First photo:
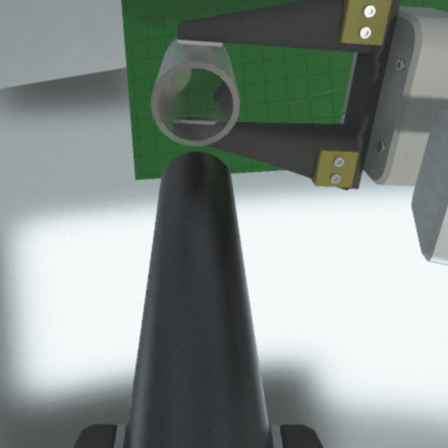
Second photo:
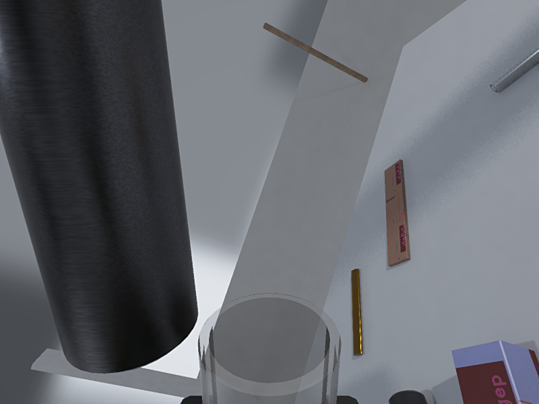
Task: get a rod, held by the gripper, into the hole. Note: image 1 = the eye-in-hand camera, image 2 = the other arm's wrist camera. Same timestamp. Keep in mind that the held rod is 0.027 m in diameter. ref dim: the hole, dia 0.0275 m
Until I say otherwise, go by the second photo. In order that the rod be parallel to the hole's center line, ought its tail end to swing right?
Yes
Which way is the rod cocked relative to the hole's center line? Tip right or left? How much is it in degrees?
2° right
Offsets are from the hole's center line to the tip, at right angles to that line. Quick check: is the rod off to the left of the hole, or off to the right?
It's off to the left.
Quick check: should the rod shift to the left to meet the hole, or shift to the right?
It should shift to the right.
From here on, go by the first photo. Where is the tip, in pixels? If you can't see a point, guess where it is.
(196, 181)
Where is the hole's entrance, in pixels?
(195, 105)
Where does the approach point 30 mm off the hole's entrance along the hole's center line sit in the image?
(194, 136)
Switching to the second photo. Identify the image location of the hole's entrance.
(269, 332)
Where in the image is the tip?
(136, 329)
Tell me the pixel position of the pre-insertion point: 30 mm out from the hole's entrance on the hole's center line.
(269, 209)
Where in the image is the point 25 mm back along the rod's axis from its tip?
(116, 224)
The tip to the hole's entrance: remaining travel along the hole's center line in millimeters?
2.7 mm
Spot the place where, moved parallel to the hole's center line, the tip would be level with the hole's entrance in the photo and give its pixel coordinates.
(138, 339)
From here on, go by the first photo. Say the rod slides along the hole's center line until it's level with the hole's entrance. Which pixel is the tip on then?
(196, 178)
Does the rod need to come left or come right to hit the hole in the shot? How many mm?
Left, 0.9 mm
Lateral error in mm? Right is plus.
0.9 mm
